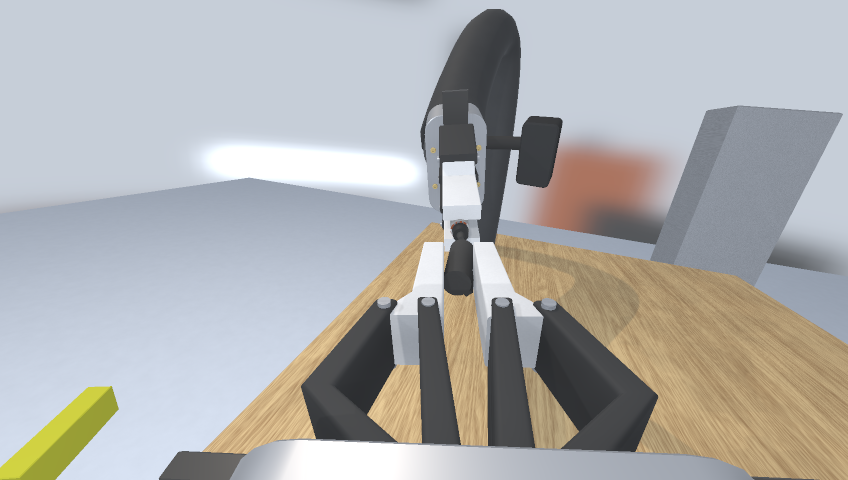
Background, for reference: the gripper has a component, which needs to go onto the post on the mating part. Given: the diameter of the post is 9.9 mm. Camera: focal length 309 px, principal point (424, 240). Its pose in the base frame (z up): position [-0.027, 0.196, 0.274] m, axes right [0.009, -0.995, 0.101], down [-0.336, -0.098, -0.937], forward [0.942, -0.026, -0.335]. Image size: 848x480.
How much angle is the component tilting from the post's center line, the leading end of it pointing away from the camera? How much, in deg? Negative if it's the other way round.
1
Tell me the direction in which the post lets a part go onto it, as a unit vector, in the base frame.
[0.99, -0.04, 0.10]
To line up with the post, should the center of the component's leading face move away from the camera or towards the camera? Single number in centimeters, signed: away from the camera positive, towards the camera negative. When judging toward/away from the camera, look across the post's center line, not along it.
-0.19
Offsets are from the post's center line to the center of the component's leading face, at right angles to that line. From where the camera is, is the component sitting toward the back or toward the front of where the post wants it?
back
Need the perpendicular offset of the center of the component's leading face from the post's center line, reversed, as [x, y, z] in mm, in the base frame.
[-0.2, 0.4, 1.9]
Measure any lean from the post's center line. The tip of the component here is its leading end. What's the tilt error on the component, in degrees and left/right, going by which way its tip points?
7° right
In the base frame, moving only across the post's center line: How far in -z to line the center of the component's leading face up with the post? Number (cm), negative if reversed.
-0.19
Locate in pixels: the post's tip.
(461, 239)
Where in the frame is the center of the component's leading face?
(462, 250)
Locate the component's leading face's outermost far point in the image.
(463, 260)
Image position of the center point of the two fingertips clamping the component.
(458, 262)
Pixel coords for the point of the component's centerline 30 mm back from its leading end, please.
(457, 279)
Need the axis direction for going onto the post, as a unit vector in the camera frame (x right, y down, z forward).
[0.06, -0.43, 0.90]
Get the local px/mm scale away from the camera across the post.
1.6
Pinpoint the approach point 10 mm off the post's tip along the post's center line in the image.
(462, 246)
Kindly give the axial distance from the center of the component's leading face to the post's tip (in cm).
0.98 cm
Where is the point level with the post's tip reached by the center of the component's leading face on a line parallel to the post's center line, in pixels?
(461, 242)
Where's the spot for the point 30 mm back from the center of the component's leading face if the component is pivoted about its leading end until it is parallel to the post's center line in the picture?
(465, 280)
